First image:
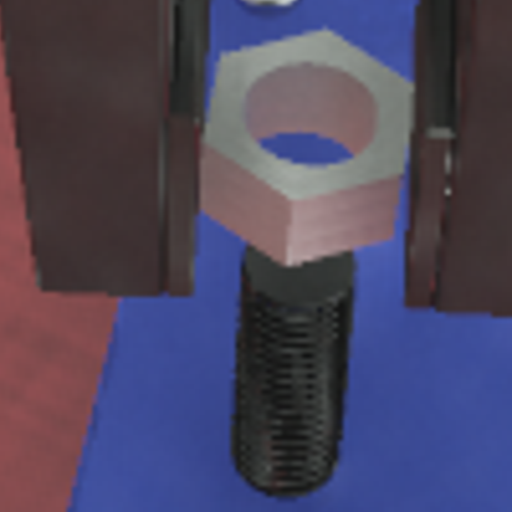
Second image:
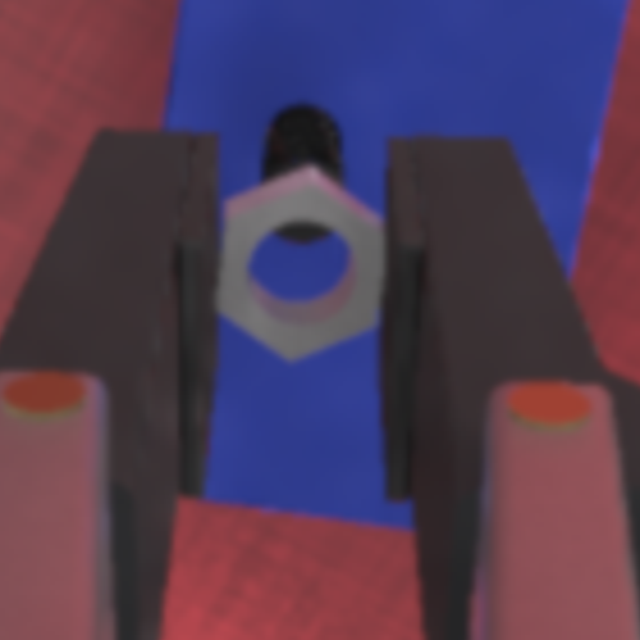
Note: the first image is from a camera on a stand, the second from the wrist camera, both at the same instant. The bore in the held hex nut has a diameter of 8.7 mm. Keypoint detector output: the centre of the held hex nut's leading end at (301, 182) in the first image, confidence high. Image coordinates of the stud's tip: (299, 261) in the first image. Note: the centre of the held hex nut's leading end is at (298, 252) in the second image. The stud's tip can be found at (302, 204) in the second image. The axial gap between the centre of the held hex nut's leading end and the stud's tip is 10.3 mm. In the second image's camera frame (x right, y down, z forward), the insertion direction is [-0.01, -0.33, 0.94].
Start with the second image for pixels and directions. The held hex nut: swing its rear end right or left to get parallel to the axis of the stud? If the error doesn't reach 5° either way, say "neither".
neither

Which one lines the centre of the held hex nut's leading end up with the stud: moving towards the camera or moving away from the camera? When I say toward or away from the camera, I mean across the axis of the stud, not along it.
Towards

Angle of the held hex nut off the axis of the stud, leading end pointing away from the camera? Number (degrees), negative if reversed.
4
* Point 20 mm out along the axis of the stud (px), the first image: (313, 76)
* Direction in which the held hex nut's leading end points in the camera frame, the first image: [-0.02, 0.61, 0.79]
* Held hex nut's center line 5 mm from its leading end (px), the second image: (300, 267)
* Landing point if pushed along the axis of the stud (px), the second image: (298, 216)
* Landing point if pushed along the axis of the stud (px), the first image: (294, 275)

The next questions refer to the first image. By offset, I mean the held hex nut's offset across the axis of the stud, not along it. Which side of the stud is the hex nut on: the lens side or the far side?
the lens side
